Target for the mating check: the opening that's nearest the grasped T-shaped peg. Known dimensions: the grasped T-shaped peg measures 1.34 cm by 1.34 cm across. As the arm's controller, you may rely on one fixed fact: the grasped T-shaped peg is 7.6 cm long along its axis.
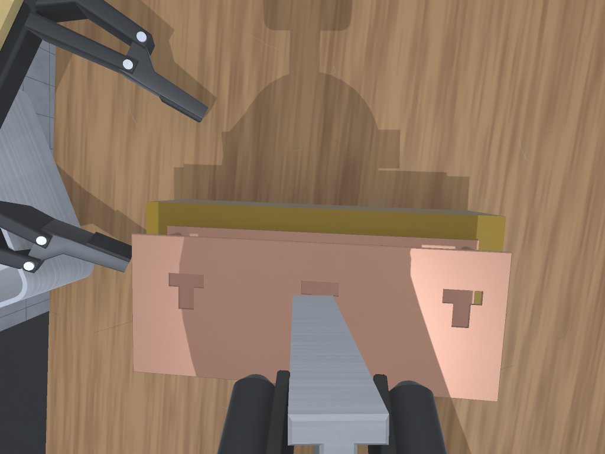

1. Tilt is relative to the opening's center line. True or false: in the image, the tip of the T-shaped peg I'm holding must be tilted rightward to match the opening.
True

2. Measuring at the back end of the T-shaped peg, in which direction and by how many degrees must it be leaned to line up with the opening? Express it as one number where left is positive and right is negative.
+5°

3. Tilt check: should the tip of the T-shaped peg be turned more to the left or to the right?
right

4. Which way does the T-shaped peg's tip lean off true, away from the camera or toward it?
Away

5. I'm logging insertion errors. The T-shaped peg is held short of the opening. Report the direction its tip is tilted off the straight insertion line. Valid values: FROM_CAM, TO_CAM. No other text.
FROM_CAM

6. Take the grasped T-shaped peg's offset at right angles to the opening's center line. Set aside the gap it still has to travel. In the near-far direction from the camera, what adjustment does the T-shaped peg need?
Move it farther from the camera.

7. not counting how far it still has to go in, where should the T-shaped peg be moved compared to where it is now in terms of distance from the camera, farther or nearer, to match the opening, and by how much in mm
farther, 1.3 mm

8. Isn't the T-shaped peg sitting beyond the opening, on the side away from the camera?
No

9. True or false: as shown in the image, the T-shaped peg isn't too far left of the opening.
False
